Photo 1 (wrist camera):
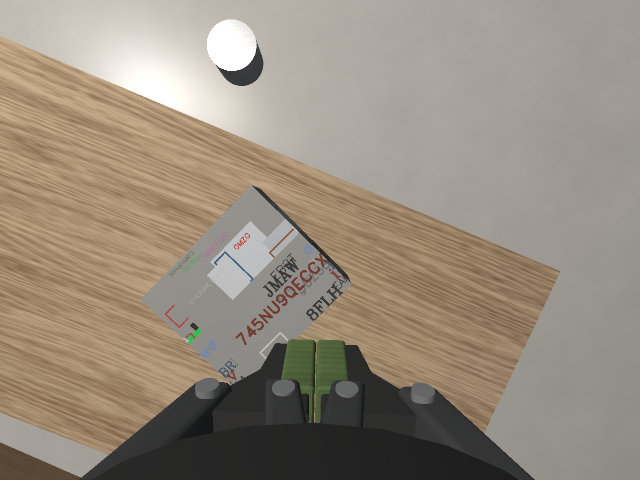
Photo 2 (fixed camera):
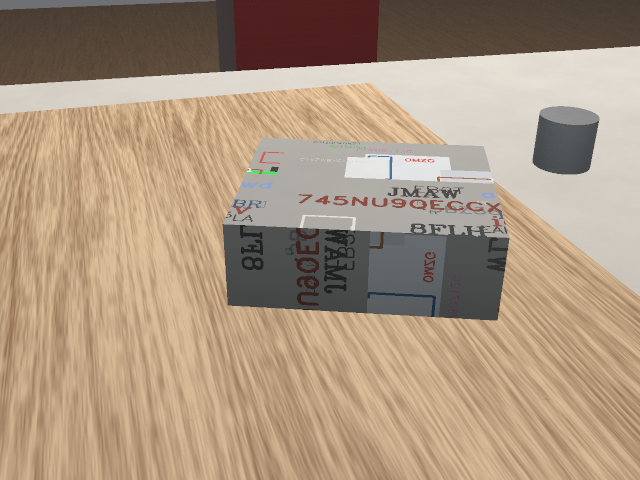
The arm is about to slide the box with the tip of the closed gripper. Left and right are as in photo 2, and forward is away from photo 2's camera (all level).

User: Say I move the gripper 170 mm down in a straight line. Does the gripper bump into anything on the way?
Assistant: No
